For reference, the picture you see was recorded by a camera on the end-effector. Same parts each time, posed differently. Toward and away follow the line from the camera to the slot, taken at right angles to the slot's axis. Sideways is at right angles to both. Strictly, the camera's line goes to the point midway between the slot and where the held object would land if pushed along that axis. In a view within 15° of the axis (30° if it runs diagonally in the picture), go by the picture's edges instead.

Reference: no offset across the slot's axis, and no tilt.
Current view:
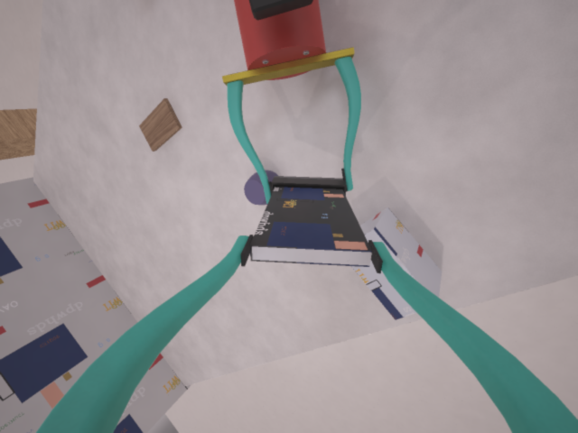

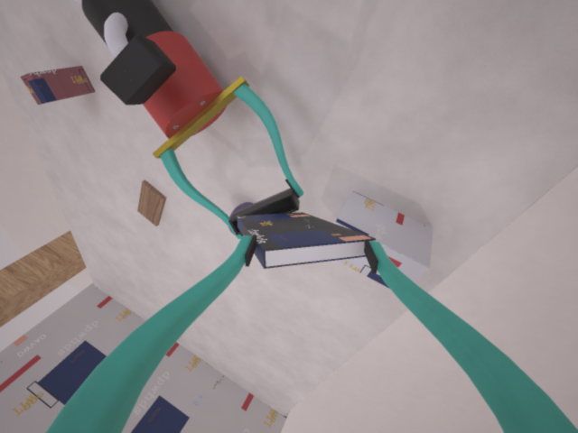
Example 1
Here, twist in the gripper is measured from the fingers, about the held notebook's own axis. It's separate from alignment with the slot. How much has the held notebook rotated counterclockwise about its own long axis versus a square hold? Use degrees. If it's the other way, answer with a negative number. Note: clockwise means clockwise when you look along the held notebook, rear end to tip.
3.4
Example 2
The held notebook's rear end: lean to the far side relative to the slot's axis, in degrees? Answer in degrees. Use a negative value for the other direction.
-19.1
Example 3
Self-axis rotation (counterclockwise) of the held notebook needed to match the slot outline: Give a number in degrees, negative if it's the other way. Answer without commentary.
24.8
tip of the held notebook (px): (271, 219)

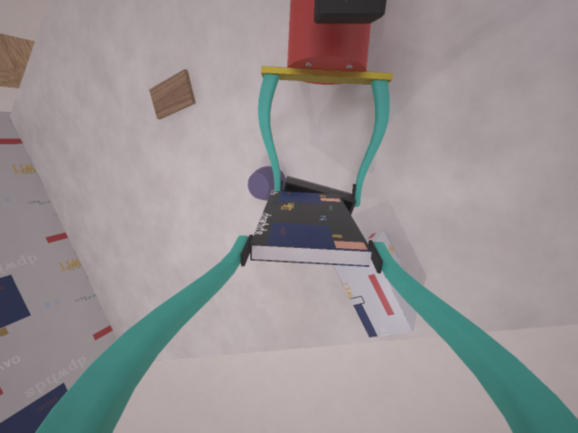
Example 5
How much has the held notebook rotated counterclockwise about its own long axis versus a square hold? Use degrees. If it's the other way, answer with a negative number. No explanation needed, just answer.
-1.1
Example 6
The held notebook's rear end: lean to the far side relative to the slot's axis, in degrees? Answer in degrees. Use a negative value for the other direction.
-1.4
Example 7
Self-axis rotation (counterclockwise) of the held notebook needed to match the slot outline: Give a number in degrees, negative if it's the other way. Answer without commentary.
-12.5
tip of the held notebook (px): (304, 197)

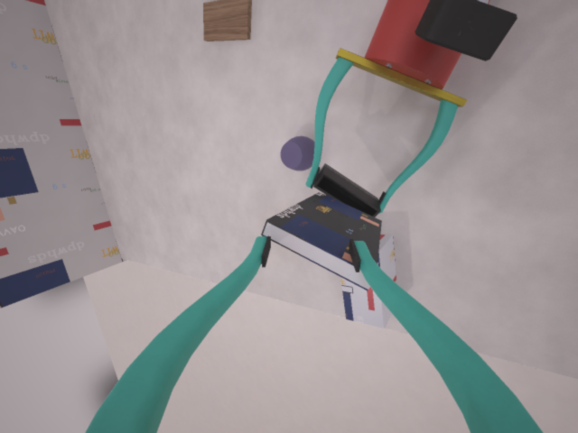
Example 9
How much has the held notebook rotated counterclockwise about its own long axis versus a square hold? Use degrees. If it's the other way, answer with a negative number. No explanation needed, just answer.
-19.9
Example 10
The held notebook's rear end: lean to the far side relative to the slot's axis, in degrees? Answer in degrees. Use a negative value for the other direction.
-18.7
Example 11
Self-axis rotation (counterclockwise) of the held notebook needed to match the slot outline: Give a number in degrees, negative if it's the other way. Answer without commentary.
-14.0
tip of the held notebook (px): (347, 210)

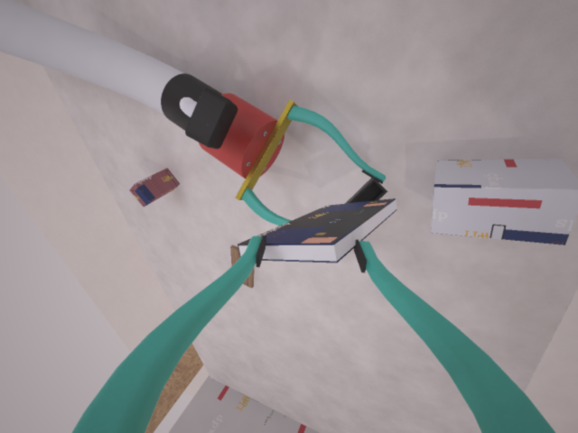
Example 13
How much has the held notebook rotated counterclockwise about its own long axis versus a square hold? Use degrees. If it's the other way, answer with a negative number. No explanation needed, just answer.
14.6
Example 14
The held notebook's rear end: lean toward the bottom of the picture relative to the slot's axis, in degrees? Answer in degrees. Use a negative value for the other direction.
4.6
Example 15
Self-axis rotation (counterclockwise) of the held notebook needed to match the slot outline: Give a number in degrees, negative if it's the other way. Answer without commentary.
36.2
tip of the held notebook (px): (359, 207)

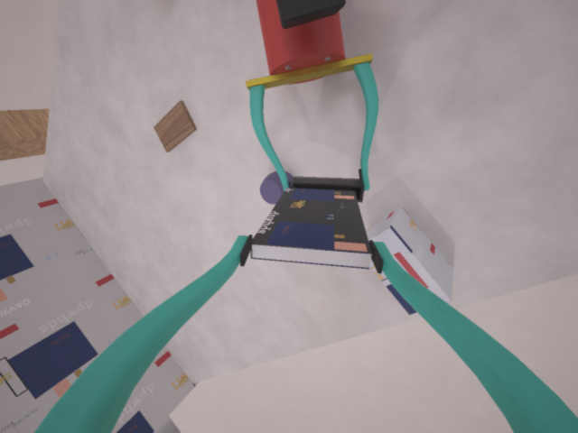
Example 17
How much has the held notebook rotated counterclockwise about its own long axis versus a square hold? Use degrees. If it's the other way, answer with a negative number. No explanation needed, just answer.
0.7
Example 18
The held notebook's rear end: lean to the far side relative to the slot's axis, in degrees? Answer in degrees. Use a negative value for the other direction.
-1.8
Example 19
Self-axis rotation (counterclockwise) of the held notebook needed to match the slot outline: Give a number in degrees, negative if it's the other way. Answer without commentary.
-0.7
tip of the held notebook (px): (319, 194)

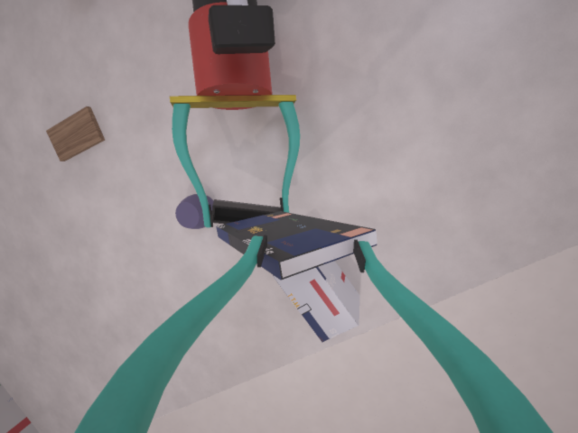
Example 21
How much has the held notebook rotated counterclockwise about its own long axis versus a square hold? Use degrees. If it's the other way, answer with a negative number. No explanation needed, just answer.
11.8
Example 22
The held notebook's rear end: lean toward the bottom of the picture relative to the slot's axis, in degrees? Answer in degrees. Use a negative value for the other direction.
-6.8
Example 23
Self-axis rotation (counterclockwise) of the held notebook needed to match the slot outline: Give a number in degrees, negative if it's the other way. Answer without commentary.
-15.9
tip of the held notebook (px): (251, 223)

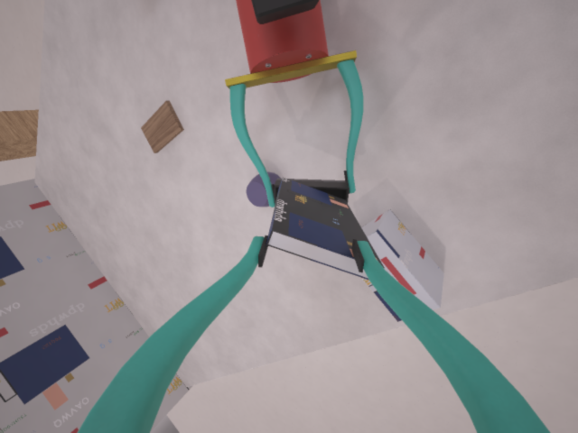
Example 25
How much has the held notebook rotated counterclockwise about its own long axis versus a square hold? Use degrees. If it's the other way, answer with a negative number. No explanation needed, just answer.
-18.9
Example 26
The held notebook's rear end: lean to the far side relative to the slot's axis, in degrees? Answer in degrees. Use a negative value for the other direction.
0.2
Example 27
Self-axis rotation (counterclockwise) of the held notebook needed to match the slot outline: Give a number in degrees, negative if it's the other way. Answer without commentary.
19.1
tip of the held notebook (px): (312, 193)
